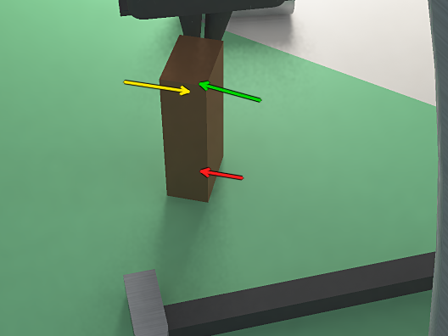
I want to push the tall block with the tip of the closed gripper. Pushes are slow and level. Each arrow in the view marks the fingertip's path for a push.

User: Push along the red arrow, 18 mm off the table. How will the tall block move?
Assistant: It slides, and turns clockwise by about 25° (seen from above).

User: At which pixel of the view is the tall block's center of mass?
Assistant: [194, 121]

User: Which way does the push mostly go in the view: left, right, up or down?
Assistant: left

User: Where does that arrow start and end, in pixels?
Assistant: From [241, 177] to [201, 171]
